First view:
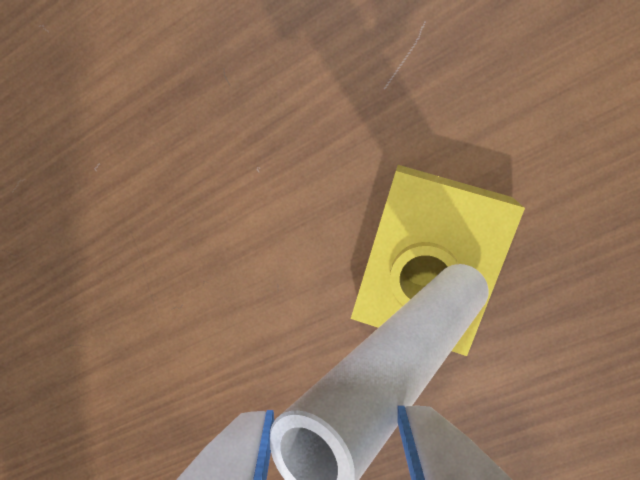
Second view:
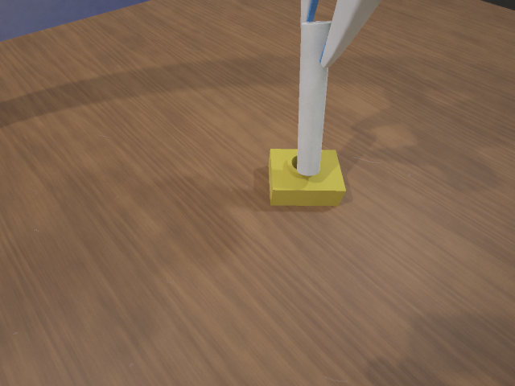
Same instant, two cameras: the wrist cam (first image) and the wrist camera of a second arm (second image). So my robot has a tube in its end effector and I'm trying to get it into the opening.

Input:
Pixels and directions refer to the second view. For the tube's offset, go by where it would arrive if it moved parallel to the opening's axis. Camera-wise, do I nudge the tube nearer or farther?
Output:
farther

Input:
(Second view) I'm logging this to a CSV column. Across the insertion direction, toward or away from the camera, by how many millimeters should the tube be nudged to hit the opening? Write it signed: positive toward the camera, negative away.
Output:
-12

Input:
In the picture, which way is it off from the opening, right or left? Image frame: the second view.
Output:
right

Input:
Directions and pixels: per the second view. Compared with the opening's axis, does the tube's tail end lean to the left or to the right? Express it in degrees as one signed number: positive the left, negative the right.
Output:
11.1

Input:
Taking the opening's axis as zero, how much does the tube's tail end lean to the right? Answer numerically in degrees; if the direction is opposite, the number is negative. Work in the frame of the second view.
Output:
-11.1

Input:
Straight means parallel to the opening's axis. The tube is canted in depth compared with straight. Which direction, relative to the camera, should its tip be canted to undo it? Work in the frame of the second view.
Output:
Away from the camera

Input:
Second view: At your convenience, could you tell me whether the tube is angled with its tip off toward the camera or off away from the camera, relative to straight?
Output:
Toward
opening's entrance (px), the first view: x=425, y=280
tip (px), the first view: x=461, y=289
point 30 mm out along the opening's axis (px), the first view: x=427, y=308
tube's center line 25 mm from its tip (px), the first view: x=442, y=310
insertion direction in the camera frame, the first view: [0.18, -0.24, 0.95]
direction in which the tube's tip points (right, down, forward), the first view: [0.51, -0.22, 0.83]
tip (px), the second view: x=308, y=169
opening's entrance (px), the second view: x=302, y=162
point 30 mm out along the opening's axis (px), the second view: x=308, y=139
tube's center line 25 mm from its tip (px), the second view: x=309, y=144
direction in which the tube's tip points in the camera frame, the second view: [0.06, 0.82, 0.57]
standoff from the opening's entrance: 6 mm
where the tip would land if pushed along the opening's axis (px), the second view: x=307, y=174
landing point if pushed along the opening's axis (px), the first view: x=460, y=284
